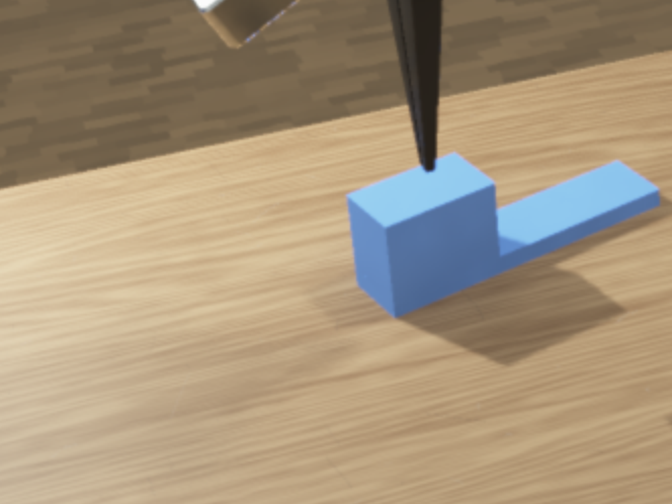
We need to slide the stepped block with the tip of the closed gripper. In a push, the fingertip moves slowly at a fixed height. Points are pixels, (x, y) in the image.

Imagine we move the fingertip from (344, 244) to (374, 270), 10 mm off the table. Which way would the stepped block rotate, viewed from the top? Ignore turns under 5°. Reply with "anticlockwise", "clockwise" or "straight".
anticlockwise
